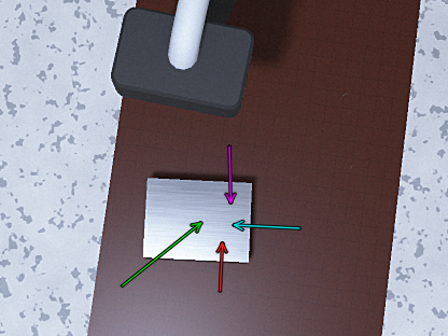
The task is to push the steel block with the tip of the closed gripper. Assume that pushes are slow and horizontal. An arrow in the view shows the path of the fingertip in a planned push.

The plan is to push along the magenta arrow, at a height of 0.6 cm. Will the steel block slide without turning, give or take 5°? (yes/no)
no
